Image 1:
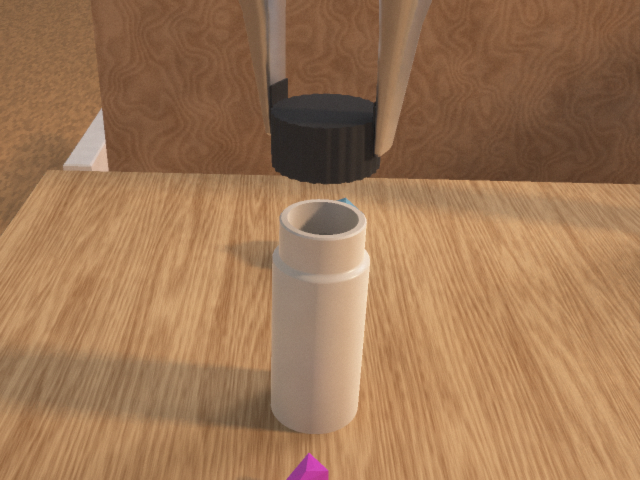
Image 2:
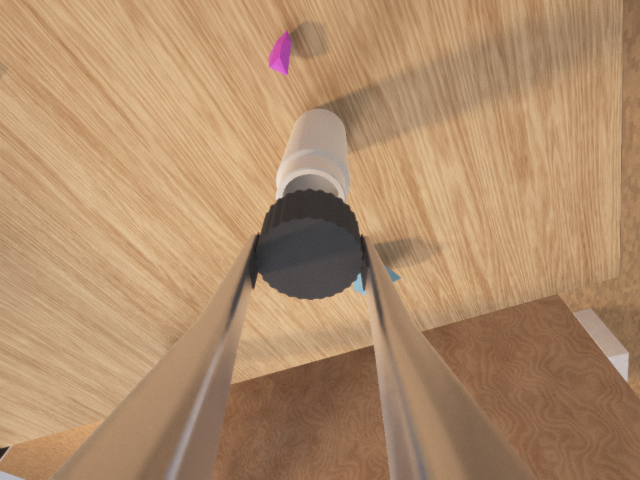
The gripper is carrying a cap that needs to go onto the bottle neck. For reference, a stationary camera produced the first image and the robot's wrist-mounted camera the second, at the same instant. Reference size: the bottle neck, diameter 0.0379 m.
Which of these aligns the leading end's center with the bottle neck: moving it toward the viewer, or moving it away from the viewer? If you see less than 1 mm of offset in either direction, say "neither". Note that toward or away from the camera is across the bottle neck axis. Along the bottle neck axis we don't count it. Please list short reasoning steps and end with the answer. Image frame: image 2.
Image 2: leading end at [310, 231], bottle neck at [310, 200]
Image 1: leading end at [325, 162], bottle neck at [323, 217]
Let g be the gap along the axis, d the offset away from image 2's camera, and s the offset to the right in image 2
s ≈ 1.7 mm
In image 2 it looks 14.4 mm out along the axis: 0.49 g + 0.87 d - 0.01 s = 14.4
In image 1 it looks 23.1 mm out along the axis: 0.89 g + 0.39 d + 0.24 s = 23.1
Solving: g = 24.2 mm, d = 2.9 mm
Final answer: Toward
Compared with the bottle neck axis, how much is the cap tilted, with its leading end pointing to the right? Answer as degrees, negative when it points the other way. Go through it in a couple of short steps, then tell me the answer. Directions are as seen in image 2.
Leading end at [310, 231]
20 mm back along its center line: [309, 258]
If it were straight, that would be at [307, 257]
The difference has a component of 1.7 px to the right
At about 2.33 px/mm, that's 1.7 / 2.33 = 0.7 mm
Its tail end leans asin(0.7 / 20) = 2° that way, so its leading end points to the left
Final answer: -2
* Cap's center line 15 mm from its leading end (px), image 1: [326, 128]
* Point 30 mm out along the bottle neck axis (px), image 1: [326, 153]
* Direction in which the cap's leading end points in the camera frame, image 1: [-0.01, 0.89, 0.46]
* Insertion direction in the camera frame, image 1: [-0.04, 0.87, 0.48]
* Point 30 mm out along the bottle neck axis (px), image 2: [306, 232]
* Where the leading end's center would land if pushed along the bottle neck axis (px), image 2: [313, 205]
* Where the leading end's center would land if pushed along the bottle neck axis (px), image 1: [323, 214]
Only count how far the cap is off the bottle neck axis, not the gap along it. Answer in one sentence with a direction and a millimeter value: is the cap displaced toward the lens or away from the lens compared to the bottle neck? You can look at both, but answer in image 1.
It is displaced 3.3 mm away from the lens.
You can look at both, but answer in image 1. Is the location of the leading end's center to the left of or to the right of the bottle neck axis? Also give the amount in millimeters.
0.0 mm
